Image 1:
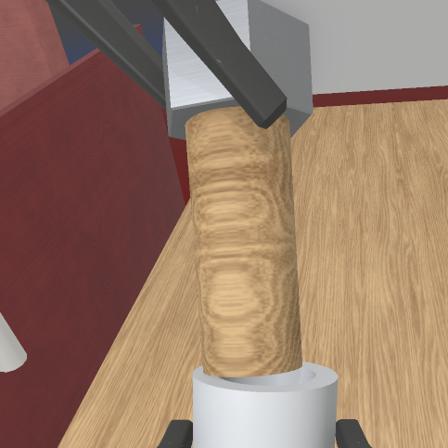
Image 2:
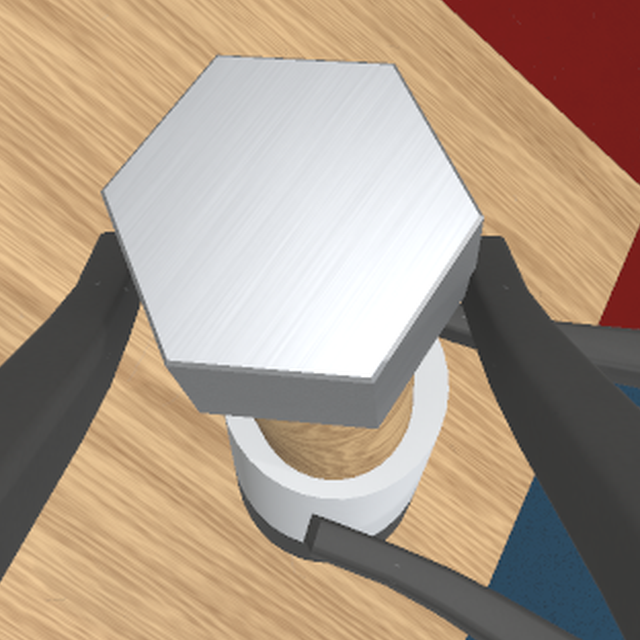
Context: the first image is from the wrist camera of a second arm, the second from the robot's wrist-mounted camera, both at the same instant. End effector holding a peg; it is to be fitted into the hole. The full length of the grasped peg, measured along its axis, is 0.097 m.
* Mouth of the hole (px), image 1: (265, 372)
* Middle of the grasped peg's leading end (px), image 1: (253, 367)
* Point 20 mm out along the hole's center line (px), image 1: (267, 309)
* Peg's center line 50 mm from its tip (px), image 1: (242, 204)
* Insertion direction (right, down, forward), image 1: [-0.03, 0.99, 0.15]
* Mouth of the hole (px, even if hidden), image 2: (334, 377)
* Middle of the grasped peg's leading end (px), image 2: (333, 395)
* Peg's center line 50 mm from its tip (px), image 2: (315, 320)
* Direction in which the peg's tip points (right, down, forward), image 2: [0.08, 0.52, 0.85]
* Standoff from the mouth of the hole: 2 mm
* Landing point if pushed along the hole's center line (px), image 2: (333, 398)
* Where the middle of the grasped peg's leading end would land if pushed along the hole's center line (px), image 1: (252, 373)
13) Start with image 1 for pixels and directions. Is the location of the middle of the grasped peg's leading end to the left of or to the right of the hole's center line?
Left
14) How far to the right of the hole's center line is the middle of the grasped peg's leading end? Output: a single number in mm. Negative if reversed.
-4
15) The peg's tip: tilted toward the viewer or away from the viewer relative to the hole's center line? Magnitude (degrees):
Toward, 4°
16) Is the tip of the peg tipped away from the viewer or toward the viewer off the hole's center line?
Toward
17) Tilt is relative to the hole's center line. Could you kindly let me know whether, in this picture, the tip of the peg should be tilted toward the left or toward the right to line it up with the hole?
The tip should be tilted toward the left.
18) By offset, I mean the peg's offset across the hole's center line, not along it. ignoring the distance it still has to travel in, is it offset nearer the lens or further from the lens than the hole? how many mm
nearer the lens, 1 mm
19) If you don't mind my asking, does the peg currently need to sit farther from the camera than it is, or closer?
farther
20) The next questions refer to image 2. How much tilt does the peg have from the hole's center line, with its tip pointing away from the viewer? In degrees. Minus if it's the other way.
4
